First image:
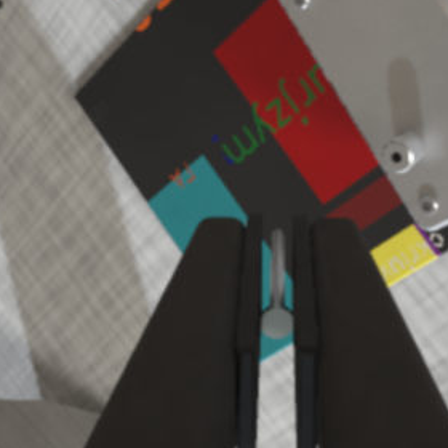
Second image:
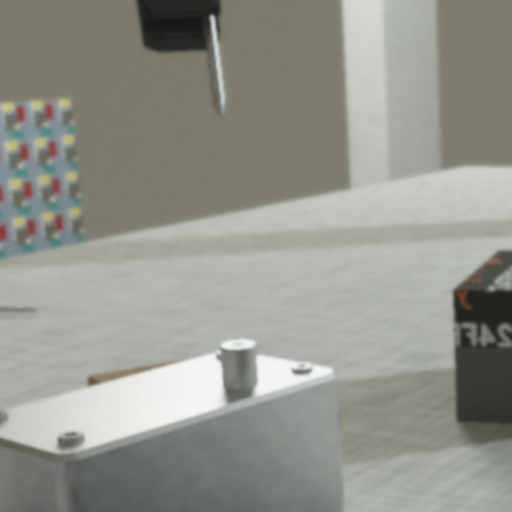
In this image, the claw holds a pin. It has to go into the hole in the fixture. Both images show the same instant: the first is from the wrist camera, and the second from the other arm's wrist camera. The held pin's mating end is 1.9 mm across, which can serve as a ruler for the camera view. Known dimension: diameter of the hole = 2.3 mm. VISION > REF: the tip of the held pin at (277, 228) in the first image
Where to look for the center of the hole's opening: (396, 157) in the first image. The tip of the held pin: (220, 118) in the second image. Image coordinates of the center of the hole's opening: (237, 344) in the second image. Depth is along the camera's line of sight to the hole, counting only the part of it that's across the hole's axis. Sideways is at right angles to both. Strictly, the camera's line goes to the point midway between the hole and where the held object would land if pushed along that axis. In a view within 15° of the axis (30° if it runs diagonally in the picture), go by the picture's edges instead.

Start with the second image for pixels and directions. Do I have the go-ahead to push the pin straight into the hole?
Not yet. Swing the pin's rear end 3° right and 30° toward the camera, pivoting on its tip. Shift the pin 3.6 mm away from the camera. Then guide it straight in.
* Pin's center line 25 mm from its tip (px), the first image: (277, 315)
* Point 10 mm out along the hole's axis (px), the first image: (375, 174)
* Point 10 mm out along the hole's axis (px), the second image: (234, 287)
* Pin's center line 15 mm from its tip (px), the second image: (211, 39)
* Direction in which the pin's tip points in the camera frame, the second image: [0.17, 0.94, -0.31]
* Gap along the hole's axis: 39.0 mm
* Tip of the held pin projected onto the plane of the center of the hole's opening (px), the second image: (235, 349)
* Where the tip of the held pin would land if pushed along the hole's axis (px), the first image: (379, 150)
